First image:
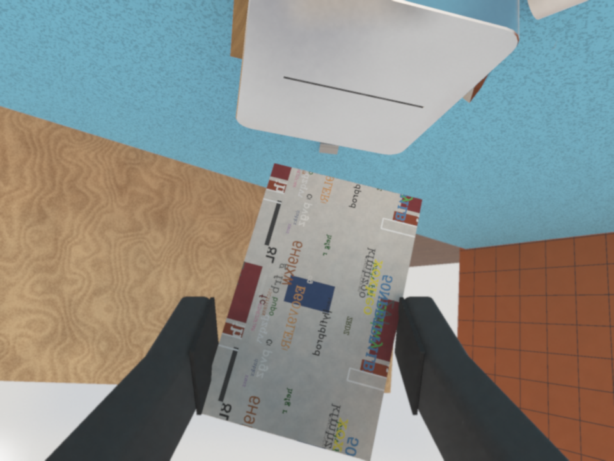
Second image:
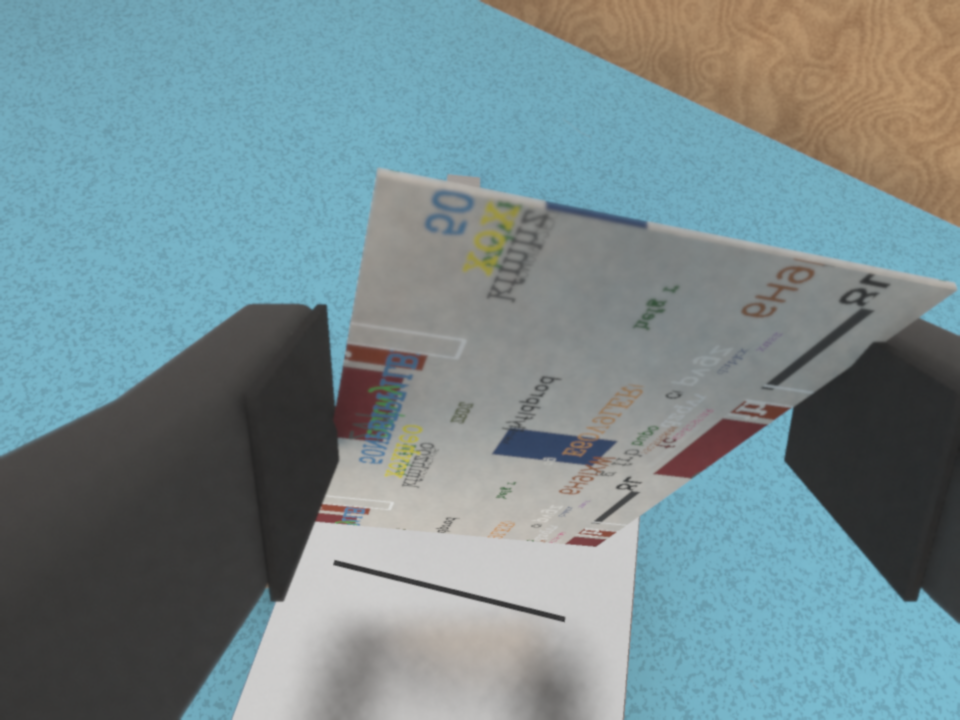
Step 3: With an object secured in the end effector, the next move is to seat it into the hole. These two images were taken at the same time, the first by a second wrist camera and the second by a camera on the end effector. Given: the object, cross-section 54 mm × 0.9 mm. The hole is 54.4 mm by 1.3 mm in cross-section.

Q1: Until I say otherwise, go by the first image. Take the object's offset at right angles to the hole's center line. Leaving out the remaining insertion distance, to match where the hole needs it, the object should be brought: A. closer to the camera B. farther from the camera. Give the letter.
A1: A
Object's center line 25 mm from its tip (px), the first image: [330, 247]
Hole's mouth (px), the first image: [355, 92]
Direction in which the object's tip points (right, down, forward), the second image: [-0.25, 0.50, 0.83]
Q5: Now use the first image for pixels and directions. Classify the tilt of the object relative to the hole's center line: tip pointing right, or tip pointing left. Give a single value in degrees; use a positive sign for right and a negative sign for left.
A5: 8
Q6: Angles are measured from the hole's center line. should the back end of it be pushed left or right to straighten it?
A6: right
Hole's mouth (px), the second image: [448, 590]
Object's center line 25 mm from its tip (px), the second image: [498, 486]
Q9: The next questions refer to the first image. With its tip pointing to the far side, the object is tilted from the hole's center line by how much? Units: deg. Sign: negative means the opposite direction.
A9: 3
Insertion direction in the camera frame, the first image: [0.11, -0.97, 0.23]
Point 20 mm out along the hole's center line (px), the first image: [351, 142]
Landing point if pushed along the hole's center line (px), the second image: [448, 585]
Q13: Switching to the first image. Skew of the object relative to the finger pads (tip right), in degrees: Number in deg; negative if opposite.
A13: 15
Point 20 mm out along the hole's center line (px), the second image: [455, 563]
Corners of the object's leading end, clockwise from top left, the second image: [323, 518], [588, 542], [589, 546], [323, 522]
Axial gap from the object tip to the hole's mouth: 34.4 mm
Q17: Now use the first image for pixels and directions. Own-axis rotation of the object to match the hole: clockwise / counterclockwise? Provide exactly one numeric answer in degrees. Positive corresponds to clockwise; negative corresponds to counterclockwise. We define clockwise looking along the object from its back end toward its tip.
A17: 12
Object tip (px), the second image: [461, 532]
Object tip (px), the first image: [347, 181]
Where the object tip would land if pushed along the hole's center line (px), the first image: [355, 94]
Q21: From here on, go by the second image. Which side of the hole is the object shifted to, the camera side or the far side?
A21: The far side, 1.1 mm.
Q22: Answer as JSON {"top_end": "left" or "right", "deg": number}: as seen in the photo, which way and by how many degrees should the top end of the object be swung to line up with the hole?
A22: {"top_end": "left", "deg": 9}
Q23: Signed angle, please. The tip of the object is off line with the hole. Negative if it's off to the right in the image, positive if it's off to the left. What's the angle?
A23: 9°
